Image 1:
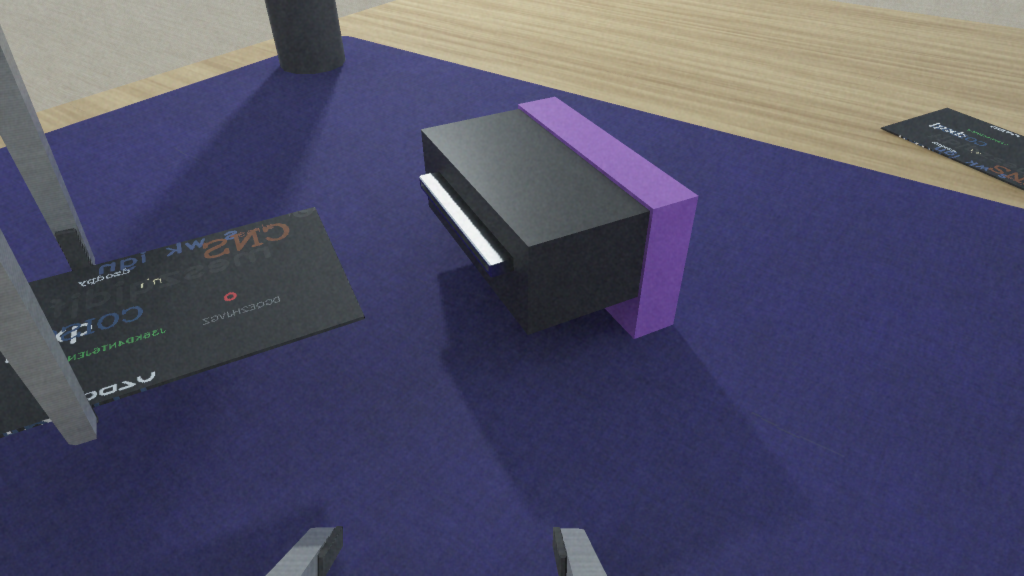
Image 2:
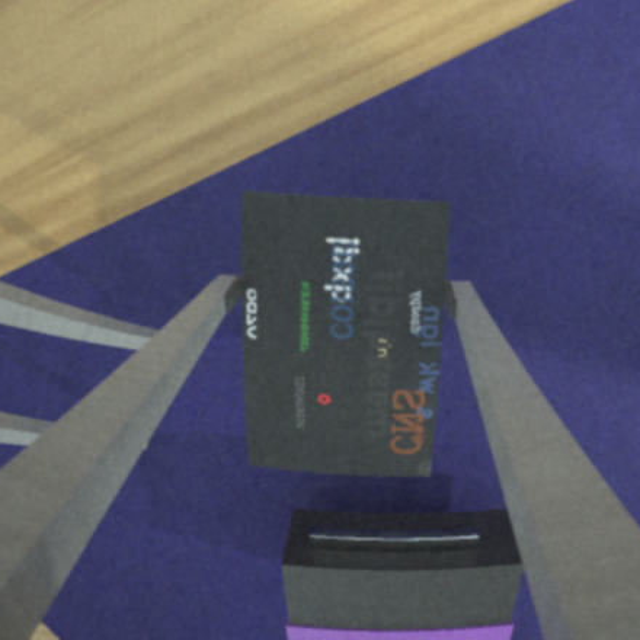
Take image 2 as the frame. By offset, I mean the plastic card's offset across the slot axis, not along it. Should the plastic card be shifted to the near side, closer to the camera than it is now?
No
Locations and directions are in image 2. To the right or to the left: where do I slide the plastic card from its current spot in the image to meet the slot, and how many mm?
To the right, 17.8 mm
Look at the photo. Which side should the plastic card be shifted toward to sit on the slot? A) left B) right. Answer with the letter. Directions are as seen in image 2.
B
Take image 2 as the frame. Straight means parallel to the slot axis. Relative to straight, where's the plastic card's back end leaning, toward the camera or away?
It's leaning away from the camera.
